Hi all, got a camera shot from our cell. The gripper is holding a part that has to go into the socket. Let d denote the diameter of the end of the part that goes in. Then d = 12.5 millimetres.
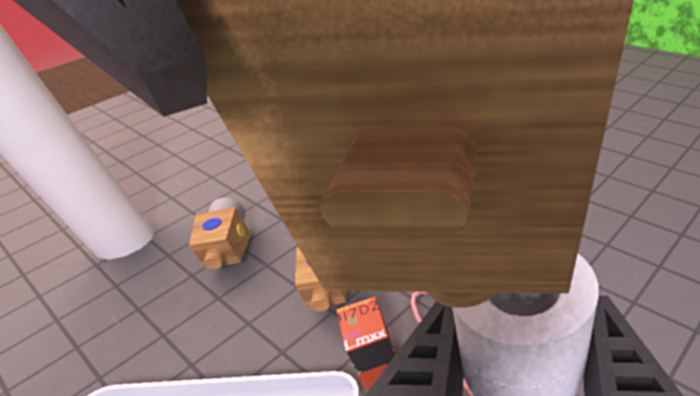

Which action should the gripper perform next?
Move the part 9.5 mm right and 5.0 mm away from the camera. Then push it straight in.

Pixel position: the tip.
(463, 277)

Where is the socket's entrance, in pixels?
(523, 284)

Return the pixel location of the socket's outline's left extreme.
(485, 286)

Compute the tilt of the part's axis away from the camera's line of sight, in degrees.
44°

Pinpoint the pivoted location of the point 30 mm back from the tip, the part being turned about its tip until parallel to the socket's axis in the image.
(437, 77)

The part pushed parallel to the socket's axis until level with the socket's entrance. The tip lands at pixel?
(468, 310)
